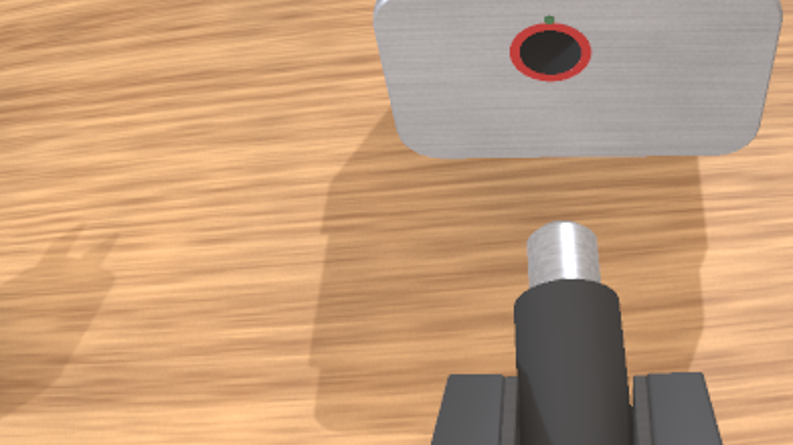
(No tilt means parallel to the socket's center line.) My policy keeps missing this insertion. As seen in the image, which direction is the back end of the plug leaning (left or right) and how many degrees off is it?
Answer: Right, 4 degrees
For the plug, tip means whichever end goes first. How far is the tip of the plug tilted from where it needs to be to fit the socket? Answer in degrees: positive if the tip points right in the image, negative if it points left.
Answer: -4°
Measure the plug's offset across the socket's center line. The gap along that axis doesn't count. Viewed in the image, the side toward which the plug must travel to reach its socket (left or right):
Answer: Left
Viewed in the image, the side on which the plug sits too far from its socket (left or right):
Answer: Right
